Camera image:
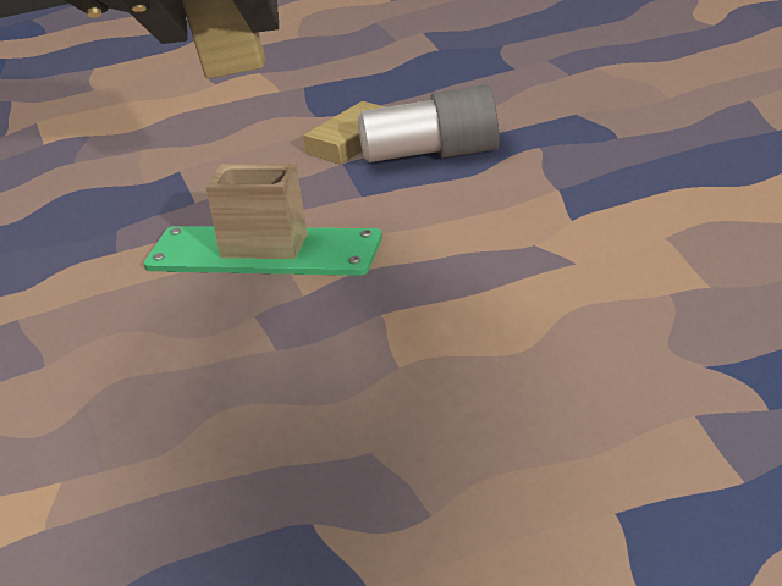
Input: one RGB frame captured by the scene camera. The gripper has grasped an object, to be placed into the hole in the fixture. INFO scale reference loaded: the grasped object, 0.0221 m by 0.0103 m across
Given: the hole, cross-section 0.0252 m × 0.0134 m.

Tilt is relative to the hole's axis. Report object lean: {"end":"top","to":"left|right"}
{"end":"top","to":"left"}
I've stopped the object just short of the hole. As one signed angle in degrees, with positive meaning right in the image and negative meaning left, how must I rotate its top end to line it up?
6°
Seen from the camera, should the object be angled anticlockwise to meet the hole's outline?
No
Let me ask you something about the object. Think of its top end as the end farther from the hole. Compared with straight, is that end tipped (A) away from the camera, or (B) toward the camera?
A
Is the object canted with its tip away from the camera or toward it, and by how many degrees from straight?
Tip toward the camera, 2°
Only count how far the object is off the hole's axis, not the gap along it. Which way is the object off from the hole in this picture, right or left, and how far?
Right, 1.3 mm
